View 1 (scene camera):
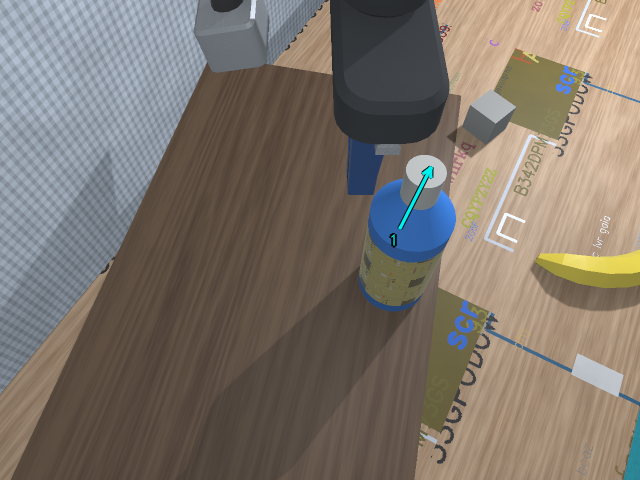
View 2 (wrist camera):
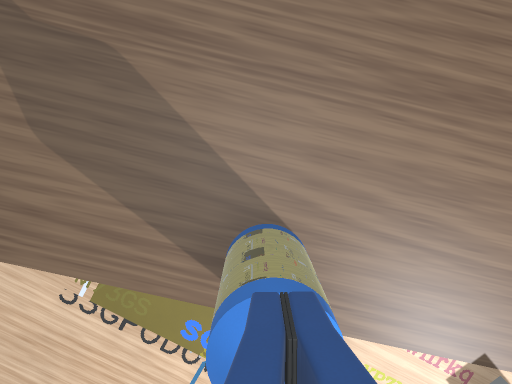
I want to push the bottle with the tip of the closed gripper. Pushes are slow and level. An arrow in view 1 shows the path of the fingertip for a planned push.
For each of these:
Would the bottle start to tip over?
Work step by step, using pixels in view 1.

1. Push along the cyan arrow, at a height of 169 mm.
Center of mass: (402, 245)
Path: (400, 227) to (430, 168)
The push is 169 mm up, and the edge of the base is 34 mm past the center of mass.
Tipping takes table friction over about 0.2, and most tables have more.
Answer: Yes
